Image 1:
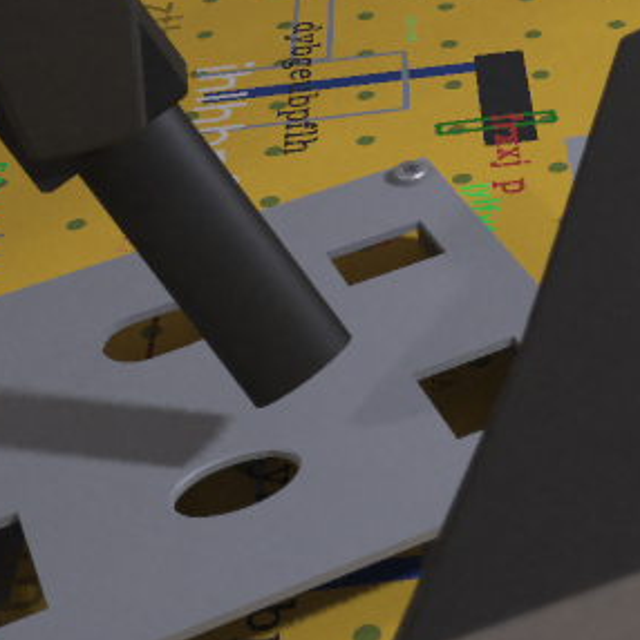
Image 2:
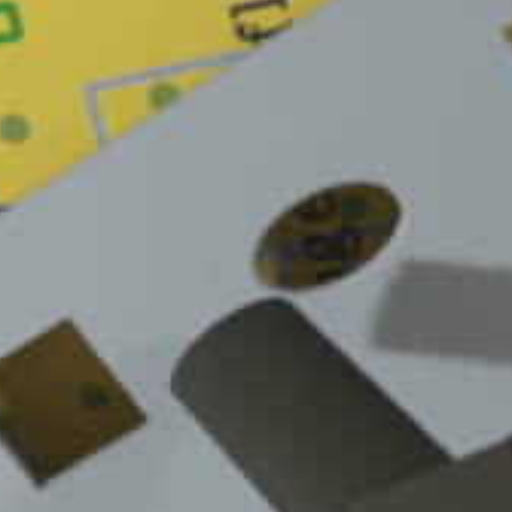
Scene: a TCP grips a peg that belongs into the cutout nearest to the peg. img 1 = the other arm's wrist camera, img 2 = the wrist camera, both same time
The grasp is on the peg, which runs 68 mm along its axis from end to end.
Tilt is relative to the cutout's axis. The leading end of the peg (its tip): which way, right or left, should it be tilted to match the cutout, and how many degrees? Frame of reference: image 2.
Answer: Right, 31°

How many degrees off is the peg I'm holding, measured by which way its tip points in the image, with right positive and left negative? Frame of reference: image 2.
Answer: -31°

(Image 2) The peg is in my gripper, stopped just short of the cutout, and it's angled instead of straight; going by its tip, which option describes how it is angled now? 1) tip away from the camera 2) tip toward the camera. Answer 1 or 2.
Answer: 2

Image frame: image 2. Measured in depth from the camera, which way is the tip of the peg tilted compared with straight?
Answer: Toward the camera

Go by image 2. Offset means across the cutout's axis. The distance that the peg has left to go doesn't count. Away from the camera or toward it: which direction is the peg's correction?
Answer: Toward the camera.

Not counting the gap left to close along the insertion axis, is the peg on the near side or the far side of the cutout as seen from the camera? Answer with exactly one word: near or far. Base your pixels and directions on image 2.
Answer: far

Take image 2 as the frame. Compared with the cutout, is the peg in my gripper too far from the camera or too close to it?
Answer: It's too far from the camera.

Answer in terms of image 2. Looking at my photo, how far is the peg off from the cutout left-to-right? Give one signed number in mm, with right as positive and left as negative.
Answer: -11 mm

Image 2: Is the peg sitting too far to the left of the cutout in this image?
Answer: Yes

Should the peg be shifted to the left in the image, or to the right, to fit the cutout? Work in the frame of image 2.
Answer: It should be shifted to the right.

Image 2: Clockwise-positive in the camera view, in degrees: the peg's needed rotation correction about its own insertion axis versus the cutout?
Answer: -8°

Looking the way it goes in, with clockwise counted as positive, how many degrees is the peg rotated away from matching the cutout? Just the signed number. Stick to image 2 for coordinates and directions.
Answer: +8
